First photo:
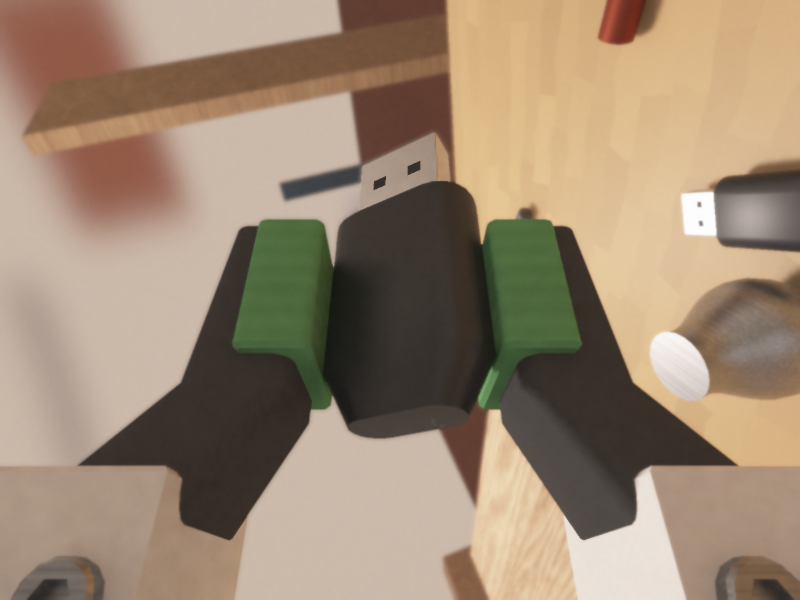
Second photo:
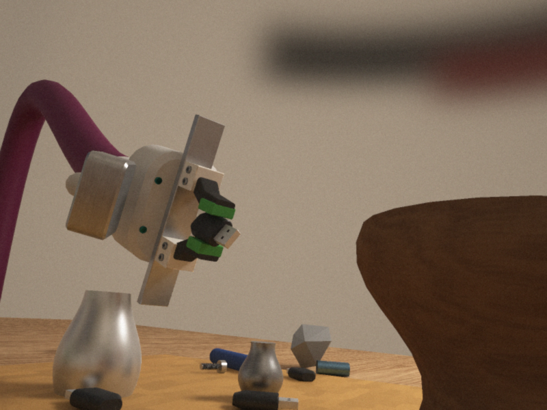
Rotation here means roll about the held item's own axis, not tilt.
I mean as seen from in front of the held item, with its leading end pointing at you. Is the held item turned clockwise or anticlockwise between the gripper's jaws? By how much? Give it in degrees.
Clockwise, 29 deg

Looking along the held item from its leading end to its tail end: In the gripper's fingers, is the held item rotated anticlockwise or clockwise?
Clockwise

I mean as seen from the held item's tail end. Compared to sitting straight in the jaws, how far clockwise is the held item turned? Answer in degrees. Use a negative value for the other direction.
-29
